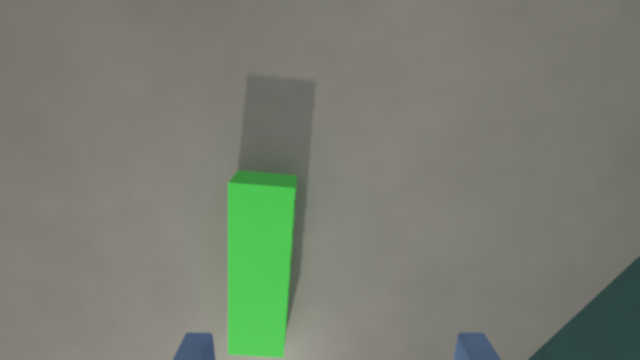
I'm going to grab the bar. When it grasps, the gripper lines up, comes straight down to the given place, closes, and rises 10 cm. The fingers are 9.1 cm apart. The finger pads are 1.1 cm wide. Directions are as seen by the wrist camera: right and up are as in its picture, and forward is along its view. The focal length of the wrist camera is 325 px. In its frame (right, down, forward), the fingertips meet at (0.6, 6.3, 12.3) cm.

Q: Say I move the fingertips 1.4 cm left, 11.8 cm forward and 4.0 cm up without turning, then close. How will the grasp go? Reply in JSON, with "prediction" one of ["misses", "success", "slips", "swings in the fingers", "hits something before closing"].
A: {"prediction": "hits something before closing"}

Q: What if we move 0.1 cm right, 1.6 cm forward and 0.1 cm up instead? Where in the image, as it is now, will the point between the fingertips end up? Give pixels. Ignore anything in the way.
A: (334, 325)
